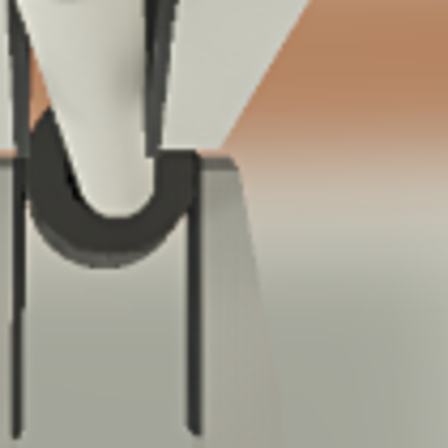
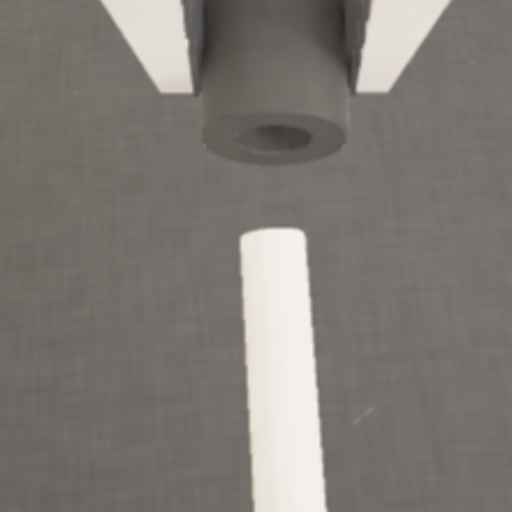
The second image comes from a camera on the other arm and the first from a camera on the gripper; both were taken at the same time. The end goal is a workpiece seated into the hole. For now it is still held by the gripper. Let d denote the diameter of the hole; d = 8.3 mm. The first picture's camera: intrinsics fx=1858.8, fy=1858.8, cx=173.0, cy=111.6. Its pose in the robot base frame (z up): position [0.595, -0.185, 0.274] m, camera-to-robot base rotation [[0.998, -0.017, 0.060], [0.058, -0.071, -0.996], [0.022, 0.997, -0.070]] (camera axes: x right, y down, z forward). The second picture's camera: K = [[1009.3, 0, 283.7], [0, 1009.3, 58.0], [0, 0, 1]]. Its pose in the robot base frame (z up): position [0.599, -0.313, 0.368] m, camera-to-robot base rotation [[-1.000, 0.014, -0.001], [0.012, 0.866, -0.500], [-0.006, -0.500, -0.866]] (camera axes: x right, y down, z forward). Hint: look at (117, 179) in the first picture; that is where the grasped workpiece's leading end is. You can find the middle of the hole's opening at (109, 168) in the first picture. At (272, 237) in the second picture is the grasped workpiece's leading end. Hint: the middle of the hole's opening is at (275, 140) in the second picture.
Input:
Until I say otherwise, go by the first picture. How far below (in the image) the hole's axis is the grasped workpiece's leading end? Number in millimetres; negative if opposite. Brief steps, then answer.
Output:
Tip at (117, 179), hole at (109, 168)
Gap along the axis ≈ 11.6 mm
Pushed straight in, it lands at (114, 191)
Its miss has a component of 22.9 px down in the image
Scale that way ≈ 10.55 px/mm
Offset = 22.9 / 10.55 = 2.2 mm
=> 2.2

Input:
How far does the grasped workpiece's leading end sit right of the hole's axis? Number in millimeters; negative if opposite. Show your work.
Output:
Tip at (117, 179), hole at (109, 168)
Gap along the axis ≈ 11.6 mm
Pushed straight in, it lands at (114, 191)
Its miss has a component of 4.4 px right
Scale that way ≈ 10.6 px/mm
Offset = 4.4 / 10.6 = 0.4 mm
=> 0.4

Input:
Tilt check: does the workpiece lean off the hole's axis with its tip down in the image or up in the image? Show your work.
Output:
Tip at (117, 179)
50 mm back along its center line: (93, 60)
If it were straight, that would be at (139, 101)
The difference has a component of 41.8 px up in the image
At about 16.05 px/mm, that's 41.8 / 16.05 = 2.6 mm
Its back end leans asin(2.6 / 50) = 3° that way, so its tip points down in the image
=> Down
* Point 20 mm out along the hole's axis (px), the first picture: (115, 144)
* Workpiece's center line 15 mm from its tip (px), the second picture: (282, 388)
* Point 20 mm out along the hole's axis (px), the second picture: (276, 323)
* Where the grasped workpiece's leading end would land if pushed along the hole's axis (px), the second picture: (271, 133)

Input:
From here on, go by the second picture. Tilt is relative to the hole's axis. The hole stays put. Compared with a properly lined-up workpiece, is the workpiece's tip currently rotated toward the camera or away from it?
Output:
The tip is rotated 3° toward the camera.

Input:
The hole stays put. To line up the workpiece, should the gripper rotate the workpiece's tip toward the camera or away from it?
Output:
Rotate the tip 3° away from the camera.

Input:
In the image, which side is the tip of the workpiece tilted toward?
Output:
Left
